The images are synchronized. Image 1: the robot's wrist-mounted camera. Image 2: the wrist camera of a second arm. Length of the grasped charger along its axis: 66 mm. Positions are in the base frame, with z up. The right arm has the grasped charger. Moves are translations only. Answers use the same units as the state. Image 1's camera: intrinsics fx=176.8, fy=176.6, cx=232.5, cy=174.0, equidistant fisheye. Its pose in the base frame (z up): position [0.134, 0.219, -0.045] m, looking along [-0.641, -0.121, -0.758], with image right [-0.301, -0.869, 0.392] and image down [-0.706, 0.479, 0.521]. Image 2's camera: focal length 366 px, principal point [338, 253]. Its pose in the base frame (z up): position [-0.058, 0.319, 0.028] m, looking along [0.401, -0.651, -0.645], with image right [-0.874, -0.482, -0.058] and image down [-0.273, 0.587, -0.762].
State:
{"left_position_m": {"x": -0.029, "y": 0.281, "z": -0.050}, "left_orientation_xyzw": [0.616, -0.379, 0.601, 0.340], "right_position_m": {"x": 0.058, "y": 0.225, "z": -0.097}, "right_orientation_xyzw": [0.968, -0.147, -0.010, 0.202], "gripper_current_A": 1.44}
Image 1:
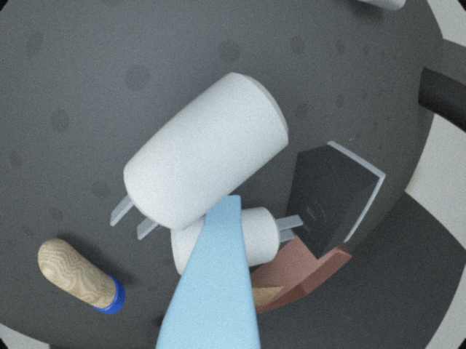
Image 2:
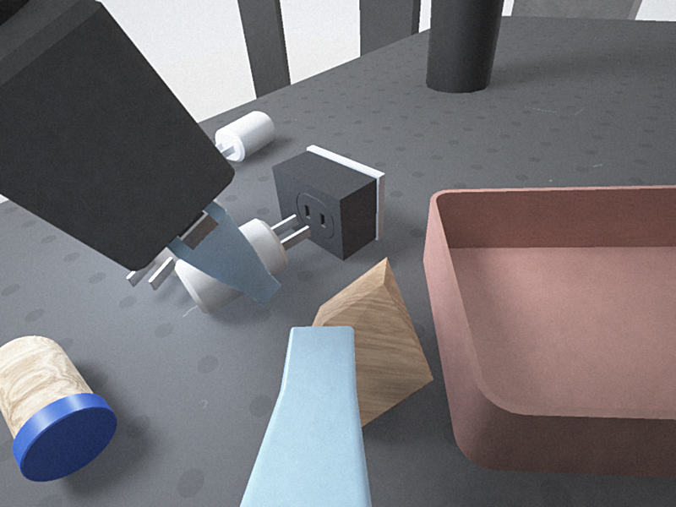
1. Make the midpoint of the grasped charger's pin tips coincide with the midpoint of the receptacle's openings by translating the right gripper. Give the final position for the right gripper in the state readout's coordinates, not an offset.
{"x": 0.056, "y": 0.216, "z": -0.097}

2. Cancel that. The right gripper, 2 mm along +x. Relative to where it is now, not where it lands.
{"x": 0.002, "y": 0.000, "z": 0.000}
